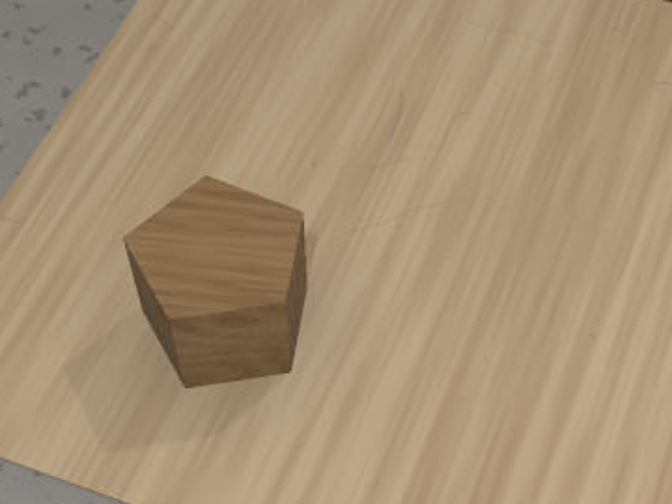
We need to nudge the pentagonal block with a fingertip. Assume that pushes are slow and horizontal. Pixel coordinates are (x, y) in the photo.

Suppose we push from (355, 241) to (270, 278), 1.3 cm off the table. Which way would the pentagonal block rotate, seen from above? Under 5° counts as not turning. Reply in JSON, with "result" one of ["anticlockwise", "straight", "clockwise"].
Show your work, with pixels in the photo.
In the photo, it goes mostly left.
The center of mass is at (223, 285). Projected to the push's height, it's at (225, 298).
The push's line passes through the center of mass.
Pushing left, through the center of mass, slides it with almost no turn.
Answer: {"result": "straight"}
